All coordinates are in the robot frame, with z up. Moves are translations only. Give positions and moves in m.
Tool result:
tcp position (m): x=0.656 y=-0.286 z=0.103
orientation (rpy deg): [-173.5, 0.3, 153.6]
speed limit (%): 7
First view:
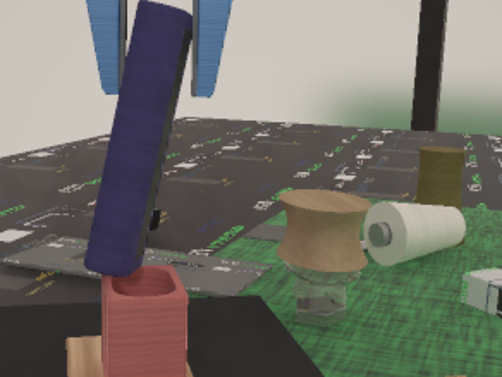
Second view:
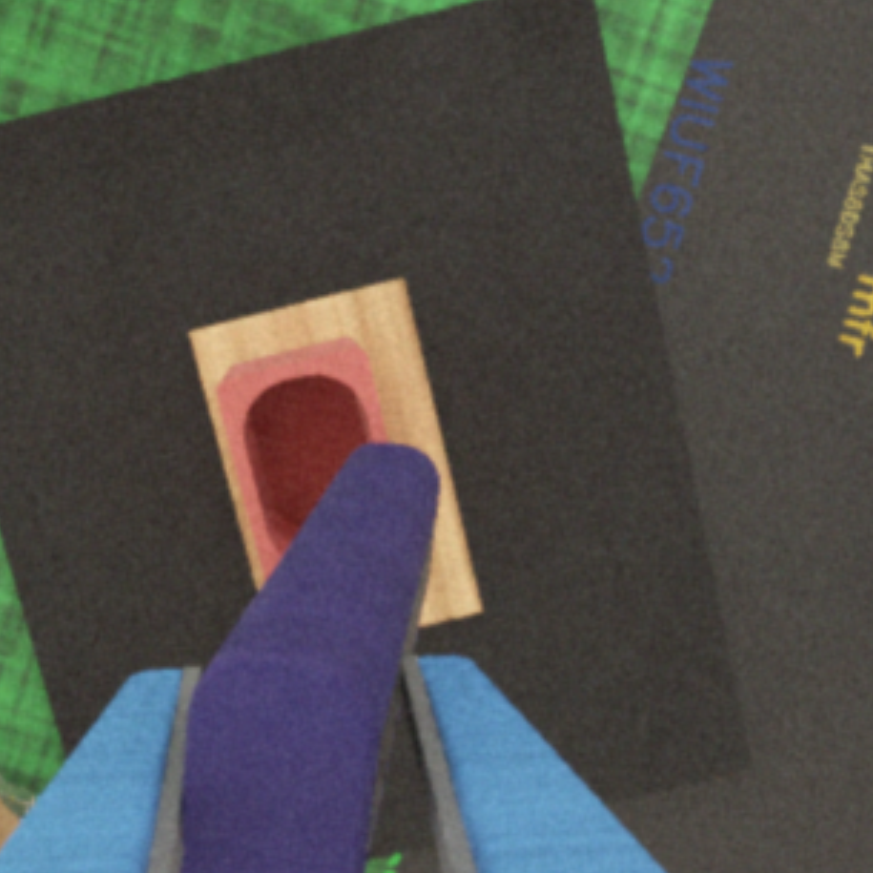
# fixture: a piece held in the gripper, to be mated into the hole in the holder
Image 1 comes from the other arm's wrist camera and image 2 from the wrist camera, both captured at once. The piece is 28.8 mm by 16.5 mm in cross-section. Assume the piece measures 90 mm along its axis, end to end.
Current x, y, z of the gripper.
x=0.656 y=-0.286 z=0.103

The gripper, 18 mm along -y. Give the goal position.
x=0.656 y=-0.304 z=0.103
